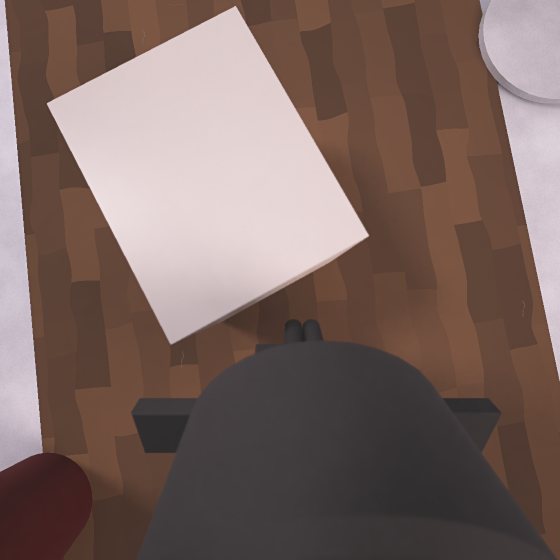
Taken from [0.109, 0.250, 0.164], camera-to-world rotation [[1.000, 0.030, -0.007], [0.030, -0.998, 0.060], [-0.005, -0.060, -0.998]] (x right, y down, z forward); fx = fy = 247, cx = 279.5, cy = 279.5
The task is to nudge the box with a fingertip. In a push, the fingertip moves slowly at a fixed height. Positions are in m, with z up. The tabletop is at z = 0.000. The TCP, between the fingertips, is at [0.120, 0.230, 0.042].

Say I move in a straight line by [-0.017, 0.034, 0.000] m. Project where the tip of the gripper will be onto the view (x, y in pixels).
[269, 267]

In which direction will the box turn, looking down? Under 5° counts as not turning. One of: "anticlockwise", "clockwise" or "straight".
straight

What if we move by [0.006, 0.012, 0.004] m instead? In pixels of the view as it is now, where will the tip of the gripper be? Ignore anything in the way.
[316, 313]

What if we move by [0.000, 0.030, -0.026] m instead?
[299, 279]

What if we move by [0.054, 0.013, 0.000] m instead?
[412, 312]

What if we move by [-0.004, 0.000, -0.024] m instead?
[291, 329]
